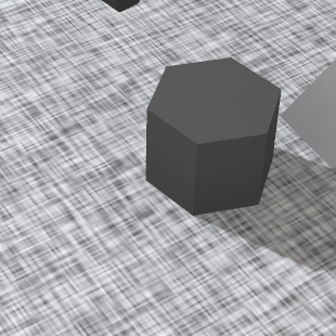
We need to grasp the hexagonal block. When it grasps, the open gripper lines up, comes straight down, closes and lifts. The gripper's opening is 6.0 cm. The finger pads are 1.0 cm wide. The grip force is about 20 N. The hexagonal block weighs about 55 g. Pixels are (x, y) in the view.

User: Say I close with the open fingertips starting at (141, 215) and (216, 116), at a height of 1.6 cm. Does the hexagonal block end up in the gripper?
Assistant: No
